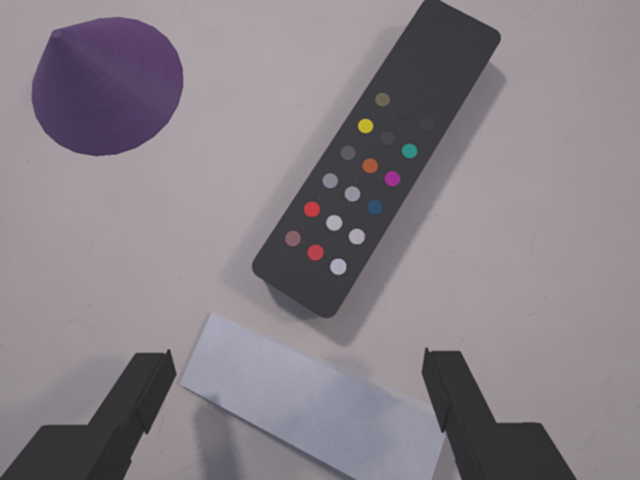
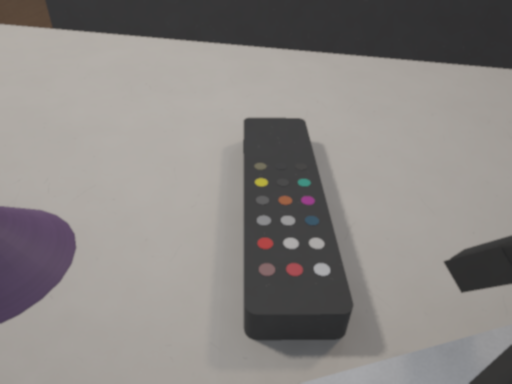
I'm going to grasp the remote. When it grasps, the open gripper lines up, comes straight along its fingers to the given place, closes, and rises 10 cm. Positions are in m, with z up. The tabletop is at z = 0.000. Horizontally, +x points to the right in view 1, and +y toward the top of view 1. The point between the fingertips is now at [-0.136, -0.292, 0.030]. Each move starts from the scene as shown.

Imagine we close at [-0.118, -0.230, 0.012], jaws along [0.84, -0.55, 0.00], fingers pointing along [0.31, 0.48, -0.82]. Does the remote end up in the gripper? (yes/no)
yes

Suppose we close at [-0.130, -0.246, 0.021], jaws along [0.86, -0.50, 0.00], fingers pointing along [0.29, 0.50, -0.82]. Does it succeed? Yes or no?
No

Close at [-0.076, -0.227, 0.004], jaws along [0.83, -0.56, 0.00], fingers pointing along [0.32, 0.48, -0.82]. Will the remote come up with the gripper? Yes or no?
No

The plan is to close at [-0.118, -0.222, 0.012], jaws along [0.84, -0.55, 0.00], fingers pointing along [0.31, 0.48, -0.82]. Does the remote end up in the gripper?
Yes.

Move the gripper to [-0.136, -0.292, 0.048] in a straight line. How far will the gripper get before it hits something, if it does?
All the way

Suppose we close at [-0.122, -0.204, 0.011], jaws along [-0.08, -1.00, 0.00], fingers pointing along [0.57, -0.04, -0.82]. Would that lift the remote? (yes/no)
no

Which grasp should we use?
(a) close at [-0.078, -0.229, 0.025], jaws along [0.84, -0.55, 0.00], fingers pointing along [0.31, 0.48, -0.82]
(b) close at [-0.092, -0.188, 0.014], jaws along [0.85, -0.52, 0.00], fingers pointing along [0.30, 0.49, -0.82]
(b)

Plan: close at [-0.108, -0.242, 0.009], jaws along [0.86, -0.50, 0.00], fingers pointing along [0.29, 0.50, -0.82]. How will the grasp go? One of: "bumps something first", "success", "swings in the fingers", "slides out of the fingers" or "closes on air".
success

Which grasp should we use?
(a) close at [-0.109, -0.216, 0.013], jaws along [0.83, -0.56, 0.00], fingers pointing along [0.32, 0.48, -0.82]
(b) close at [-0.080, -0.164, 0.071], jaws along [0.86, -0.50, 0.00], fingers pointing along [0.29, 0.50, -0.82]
(a)

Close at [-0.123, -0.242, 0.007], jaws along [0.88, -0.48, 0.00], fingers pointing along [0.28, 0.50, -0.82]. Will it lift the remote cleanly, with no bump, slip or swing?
Yes
